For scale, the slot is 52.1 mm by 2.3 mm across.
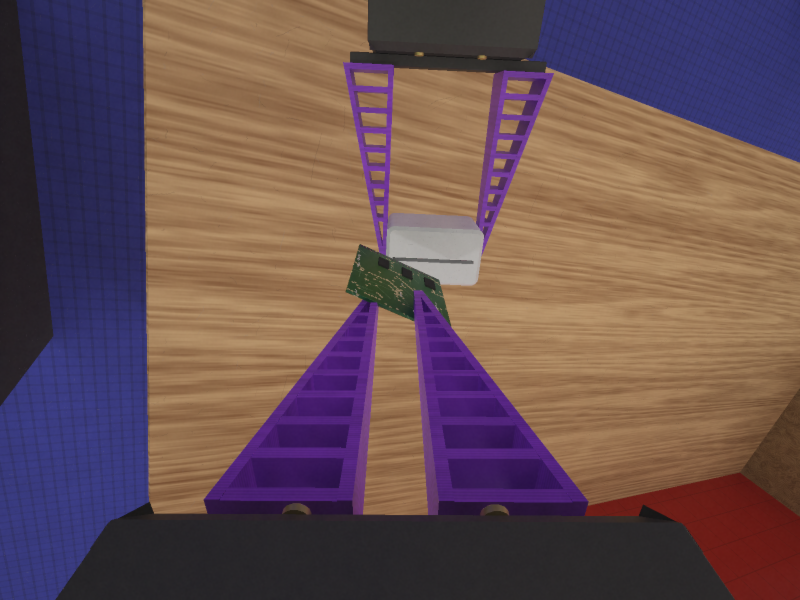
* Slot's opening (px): [432, 260]
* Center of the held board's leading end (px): [399, 263]
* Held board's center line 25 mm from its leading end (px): [400, 279]
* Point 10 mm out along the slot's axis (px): [434, 266]
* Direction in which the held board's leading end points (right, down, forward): [0.01, -0.41, 0.91]
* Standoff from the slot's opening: 21.4 mm
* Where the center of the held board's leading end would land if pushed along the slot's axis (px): [399, 251]
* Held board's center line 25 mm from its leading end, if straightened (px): [400, 279]
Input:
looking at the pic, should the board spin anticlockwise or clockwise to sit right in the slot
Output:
anticlockwise
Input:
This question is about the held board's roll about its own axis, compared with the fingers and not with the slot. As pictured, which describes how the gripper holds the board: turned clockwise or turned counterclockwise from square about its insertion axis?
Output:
It's held turned clockwise from square.
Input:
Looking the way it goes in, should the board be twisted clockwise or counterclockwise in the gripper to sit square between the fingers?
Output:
It should be twisted counterclockwise in the gripper.
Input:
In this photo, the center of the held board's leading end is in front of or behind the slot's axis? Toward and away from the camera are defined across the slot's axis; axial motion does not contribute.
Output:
In front
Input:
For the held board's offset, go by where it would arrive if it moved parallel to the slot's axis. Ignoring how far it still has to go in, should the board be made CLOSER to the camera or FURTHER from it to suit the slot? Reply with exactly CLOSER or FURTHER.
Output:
FURTHER
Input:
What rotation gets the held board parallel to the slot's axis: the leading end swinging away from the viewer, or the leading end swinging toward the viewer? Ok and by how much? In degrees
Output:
0°
